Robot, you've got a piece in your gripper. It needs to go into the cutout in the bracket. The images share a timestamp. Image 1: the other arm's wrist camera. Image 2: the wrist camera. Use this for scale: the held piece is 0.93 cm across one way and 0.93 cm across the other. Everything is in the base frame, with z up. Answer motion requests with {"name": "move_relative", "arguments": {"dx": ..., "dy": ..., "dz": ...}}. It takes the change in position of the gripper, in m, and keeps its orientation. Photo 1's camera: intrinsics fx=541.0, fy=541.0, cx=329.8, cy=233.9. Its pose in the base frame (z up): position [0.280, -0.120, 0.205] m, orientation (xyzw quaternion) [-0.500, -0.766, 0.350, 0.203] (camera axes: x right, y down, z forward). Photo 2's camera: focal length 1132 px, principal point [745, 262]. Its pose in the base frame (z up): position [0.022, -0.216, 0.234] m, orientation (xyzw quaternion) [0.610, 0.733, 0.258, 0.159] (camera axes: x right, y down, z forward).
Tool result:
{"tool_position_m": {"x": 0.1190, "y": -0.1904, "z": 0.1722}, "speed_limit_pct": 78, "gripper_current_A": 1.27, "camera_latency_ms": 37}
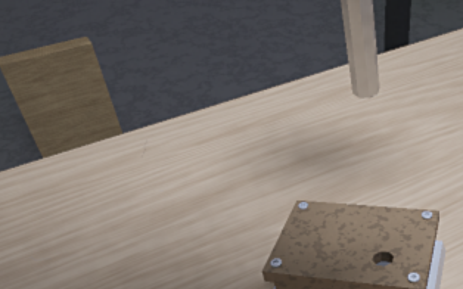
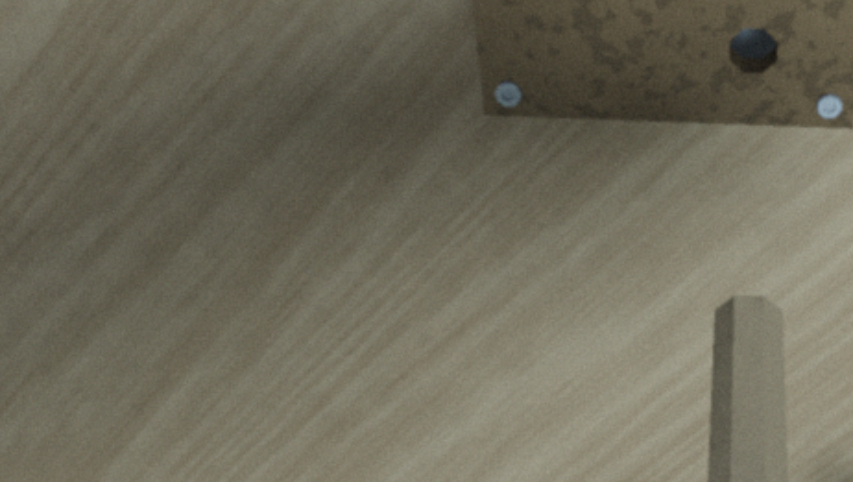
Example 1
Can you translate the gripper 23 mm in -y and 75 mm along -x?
{"name": "move_relative", "arguments": {"dx": -0.0750, "dy": -0.0230, "dz": 0.0000}}

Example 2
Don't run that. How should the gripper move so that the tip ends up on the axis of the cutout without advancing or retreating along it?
{"name": "move_relative", "arguments": {"dx": -0.0017, "dy": 0.0008, "dz": 0.0001}}

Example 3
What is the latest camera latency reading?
37 ms
